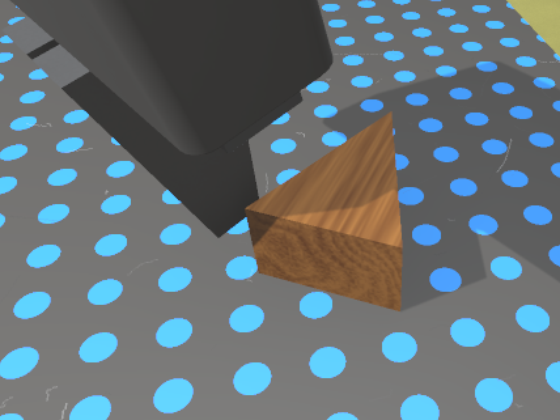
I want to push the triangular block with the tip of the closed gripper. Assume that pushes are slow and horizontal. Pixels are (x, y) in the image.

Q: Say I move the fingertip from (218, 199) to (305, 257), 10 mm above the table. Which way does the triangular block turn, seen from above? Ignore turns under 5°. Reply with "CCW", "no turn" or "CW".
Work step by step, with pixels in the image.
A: In the image, it goes mostly right.
The center of mass is at (350, 216). Projected to the push's height, it's at (350, 223).
The push's line passes below the center of mass.
Pushing right, below the center of mass, turns it counterclockwise.
Answer: CCW
